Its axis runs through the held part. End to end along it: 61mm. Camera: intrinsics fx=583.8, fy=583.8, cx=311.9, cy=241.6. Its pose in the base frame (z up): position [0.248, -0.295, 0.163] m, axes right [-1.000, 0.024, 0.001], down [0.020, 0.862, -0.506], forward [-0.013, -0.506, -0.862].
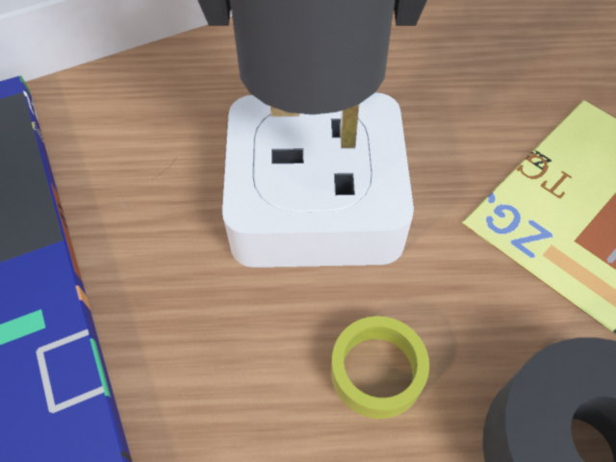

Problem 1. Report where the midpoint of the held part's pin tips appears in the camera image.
(312, 112)
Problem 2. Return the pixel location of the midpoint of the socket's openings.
(311, 155)
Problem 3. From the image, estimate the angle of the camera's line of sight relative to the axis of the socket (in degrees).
39 degrees
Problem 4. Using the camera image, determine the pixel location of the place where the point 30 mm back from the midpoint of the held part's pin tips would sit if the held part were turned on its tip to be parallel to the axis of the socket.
(312, 24)
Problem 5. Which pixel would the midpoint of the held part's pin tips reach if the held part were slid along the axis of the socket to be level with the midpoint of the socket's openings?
(312, 156)
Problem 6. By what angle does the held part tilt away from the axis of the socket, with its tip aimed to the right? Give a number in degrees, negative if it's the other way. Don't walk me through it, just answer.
0
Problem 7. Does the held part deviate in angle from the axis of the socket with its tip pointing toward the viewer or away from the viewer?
toward
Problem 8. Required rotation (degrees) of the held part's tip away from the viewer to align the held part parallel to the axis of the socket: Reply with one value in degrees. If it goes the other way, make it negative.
4
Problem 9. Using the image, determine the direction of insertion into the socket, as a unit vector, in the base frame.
[0.00, 0.00, -1.00]
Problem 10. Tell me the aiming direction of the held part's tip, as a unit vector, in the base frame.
[0.00, 0.07, -1.00]
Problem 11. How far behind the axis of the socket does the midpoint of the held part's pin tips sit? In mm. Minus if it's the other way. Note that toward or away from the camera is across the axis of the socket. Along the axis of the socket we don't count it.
-0.3
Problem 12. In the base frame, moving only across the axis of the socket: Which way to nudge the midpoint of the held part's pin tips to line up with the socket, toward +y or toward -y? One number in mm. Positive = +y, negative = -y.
-0.3
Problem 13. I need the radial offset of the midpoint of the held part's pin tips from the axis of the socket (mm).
0.3 mm
